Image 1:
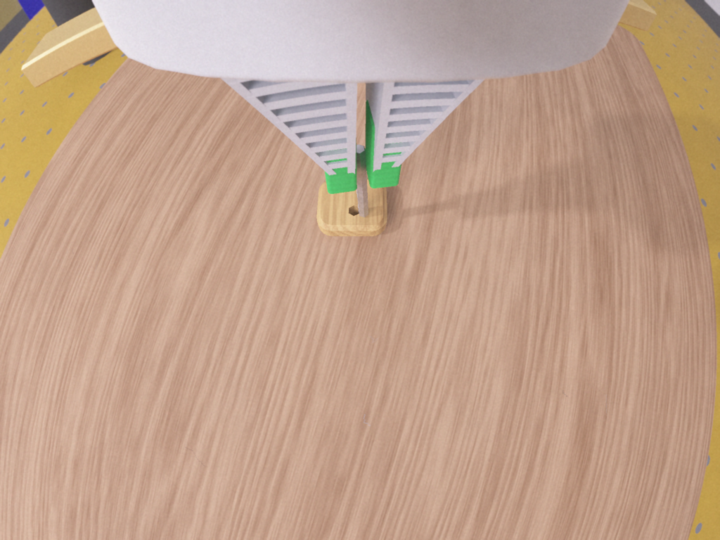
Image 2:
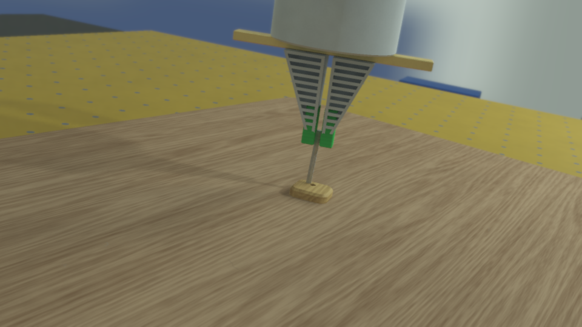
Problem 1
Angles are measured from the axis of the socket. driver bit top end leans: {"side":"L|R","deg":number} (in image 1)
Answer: {"side":"L","deg":1.9}

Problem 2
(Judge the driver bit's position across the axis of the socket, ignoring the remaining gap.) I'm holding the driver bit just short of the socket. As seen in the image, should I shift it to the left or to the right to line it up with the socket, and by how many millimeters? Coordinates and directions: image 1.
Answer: To the left, 3.4 mm

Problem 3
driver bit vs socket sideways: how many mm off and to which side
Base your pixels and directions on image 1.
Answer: 3.4 mm, right

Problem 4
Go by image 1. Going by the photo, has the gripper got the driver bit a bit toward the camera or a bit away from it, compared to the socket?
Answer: A bit toward the camera, 1.4 mm.

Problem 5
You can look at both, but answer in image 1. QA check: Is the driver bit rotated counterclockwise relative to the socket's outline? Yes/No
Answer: Yes
